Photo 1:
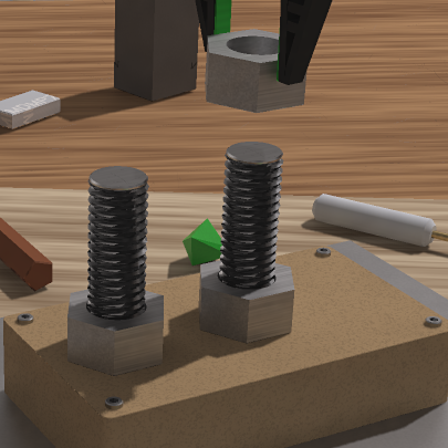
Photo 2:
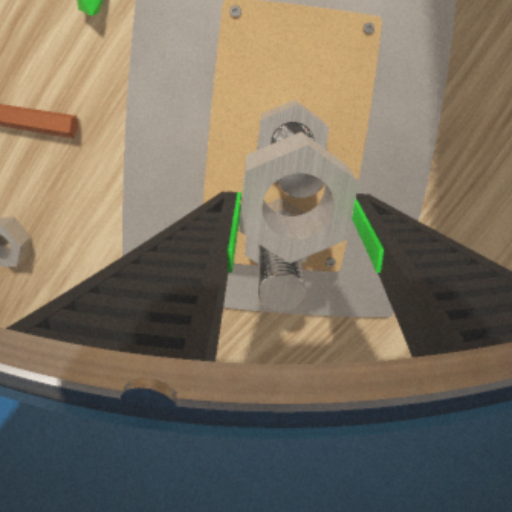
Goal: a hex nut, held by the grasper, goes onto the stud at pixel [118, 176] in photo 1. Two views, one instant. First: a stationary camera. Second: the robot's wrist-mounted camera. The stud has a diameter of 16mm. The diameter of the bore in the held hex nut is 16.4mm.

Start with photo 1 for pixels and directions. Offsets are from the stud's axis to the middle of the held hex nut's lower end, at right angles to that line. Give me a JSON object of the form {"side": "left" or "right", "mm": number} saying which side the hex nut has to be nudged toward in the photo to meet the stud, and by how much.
{"side": "left", "mm": 34.5}
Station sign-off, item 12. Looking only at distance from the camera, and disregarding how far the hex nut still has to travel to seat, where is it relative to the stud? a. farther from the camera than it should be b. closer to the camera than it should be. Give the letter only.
a
